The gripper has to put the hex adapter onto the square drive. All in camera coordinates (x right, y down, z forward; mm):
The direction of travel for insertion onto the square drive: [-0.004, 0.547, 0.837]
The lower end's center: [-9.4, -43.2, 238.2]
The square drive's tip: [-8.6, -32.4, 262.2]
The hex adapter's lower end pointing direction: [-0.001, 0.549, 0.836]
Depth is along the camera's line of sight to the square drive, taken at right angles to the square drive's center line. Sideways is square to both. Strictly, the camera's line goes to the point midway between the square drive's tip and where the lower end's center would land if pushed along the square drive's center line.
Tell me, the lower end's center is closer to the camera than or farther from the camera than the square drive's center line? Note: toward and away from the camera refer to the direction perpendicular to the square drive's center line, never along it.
Closer
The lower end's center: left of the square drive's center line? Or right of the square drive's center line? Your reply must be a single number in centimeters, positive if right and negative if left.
-0.1
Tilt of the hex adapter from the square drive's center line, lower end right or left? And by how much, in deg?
0 degrees
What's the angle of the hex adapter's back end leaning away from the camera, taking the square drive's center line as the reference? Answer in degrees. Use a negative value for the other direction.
0
